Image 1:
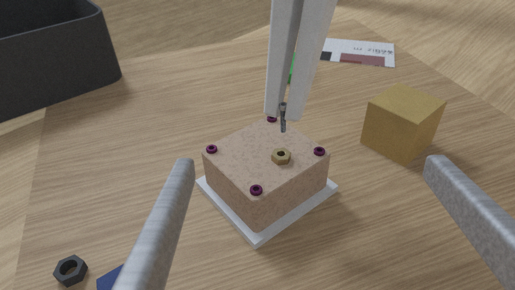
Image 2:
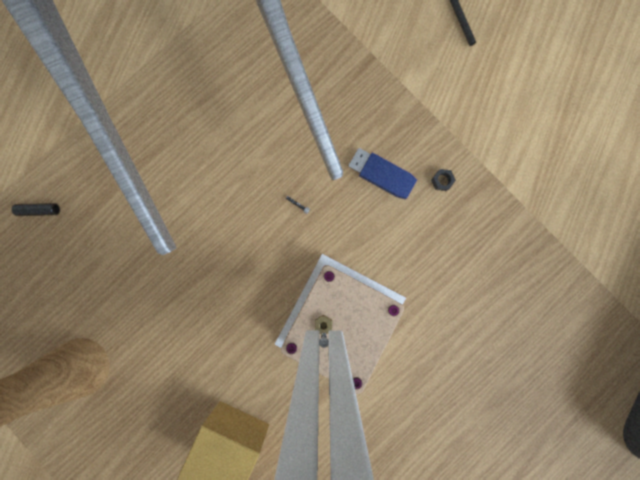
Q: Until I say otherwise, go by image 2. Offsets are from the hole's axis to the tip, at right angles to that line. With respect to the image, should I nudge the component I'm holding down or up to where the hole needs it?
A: up
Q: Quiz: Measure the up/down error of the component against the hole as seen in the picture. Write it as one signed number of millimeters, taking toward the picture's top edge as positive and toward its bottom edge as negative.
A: -2 mm
